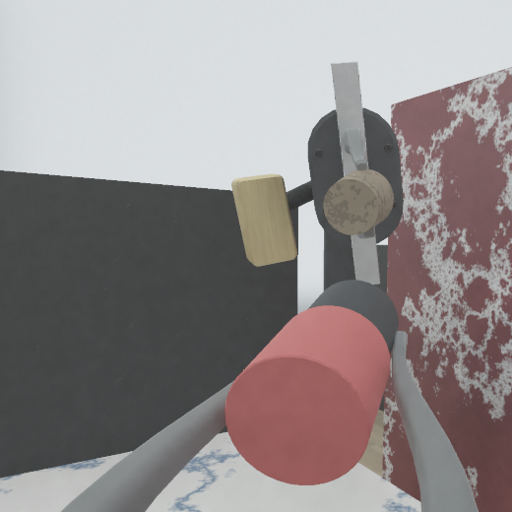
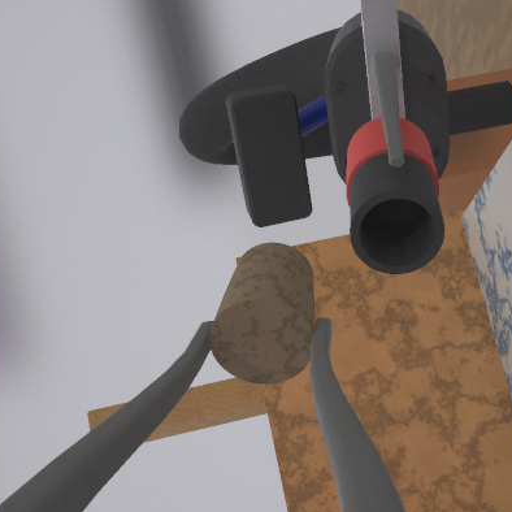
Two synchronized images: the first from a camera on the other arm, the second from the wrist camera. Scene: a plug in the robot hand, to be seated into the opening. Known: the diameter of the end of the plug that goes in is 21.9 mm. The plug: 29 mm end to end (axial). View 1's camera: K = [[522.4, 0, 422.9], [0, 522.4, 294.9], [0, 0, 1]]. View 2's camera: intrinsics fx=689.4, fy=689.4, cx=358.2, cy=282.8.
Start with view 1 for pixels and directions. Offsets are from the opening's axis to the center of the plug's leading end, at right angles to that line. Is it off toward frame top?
Yes
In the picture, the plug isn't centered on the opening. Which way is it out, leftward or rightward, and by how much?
Leftward, 6 mm
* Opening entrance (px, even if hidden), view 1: x=355, y=321
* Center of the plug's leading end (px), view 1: x=350, y=207
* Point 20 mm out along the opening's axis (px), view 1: x=366, y=302
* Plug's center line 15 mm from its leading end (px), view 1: x=359, y=202
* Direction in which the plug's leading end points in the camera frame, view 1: [-0.08, 0.30, -0.95]
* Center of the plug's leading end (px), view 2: x=274, y=276
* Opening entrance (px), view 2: x=397, y=233
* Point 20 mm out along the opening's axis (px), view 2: x=401, y=267
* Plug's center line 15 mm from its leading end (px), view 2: x=268, y=308
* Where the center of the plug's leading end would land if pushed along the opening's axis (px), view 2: x=284, y=225
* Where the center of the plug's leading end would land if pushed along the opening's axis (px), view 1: x=331, y=220
